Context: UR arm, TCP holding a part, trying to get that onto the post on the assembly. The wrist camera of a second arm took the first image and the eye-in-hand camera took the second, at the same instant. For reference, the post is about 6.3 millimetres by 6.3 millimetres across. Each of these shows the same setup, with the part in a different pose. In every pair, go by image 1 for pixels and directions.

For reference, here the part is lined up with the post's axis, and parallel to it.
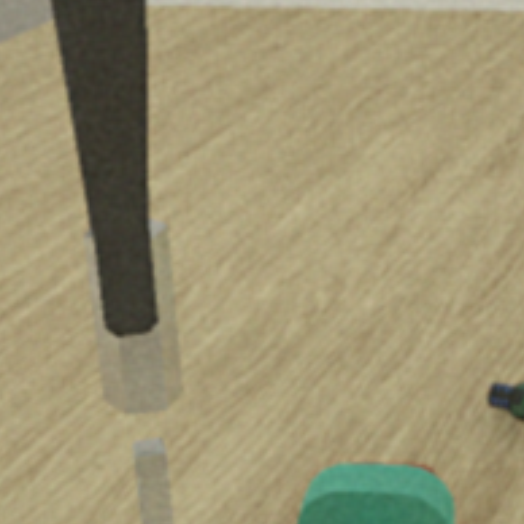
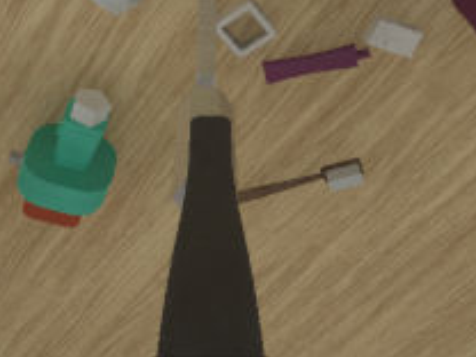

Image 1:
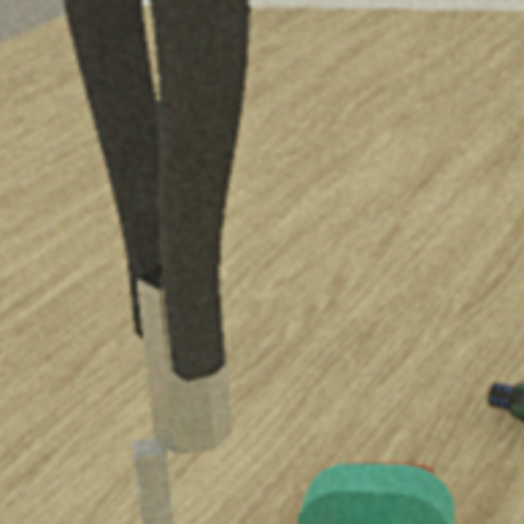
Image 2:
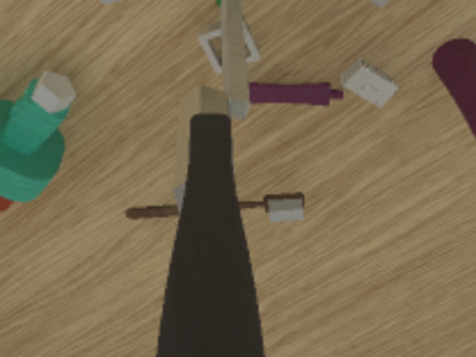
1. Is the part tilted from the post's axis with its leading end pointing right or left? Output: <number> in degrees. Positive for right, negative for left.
0

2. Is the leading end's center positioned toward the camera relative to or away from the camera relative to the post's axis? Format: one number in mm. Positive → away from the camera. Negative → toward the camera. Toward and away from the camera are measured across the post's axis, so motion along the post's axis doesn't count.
1.2

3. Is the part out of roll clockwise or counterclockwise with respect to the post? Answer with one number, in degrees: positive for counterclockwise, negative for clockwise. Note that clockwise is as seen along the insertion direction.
-5

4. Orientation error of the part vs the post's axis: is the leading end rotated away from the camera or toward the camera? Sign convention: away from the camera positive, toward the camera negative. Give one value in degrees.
0

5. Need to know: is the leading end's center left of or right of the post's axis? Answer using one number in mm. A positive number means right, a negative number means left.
8.9
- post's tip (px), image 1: (149, 444)

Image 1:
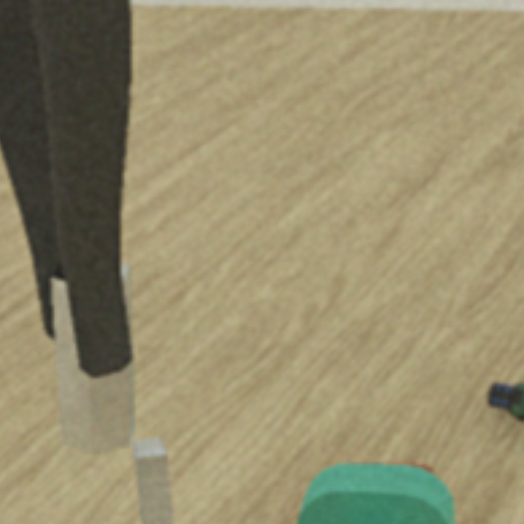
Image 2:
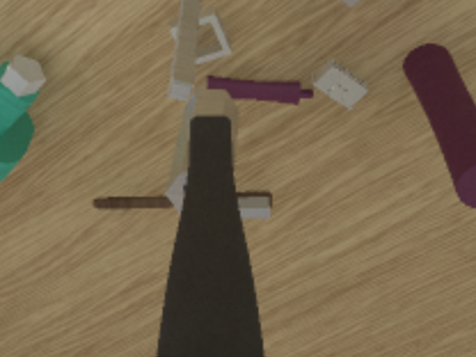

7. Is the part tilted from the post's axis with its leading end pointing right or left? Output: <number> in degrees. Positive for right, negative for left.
-4

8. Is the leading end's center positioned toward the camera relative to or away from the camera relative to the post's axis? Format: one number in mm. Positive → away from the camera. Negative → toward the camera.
-0.1

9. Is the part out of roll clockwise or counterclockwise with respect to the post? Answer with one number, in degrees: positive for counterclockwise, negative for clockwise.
17

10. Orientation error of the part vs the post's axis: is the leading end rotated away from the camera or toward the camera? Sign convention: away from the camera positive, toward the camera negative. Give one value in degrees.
0

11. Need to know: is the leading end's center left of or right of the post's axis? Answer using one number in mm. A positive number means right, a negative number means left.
-9.7
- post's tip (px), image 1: (149, 444)
